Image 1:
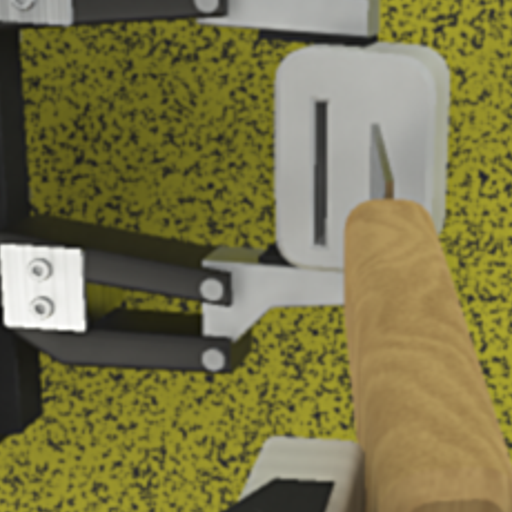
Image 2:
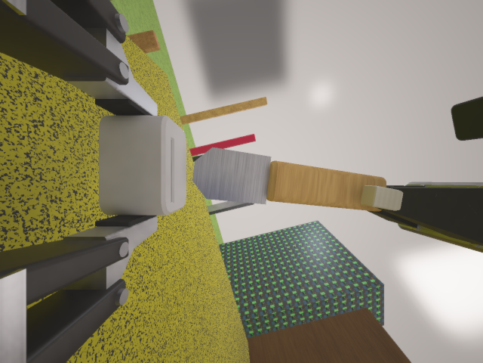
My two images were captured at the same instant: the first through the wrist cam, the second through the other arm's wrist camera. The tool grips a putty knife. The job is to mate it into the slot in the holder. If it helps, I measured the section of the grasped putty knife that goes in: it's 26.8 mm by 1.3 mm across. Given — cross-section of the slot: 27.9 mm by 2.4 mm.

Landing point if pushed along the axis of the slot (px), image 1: (377, 176)
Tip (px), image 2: (193, 171)
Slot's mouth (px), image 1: (319, 175)
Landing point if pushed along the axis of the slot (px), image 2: (180, 171)
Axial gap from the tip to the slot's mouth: 6.5 mm
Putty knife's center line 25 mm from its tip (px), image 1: (380, 229)
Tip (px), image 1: (371, 182)
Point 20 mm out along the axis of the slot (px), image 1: (294, 196)
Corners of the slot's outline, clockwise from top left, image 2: (171, 139), (173, 140), (173, 201), (171, 202)
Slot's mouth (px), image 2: (172, 170)
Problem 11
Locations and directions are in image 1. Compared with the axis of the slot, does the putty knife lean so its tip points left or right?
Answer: Left
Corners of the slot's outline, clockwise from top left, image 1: (313, 101), (326, 102), (325, 246), (313, 245)
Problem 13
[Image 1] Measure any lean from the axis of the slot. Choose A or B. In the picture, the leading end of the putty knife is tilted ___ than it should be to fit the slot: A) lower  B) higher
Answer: B
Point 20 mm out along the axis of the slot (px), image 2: (217, 171)
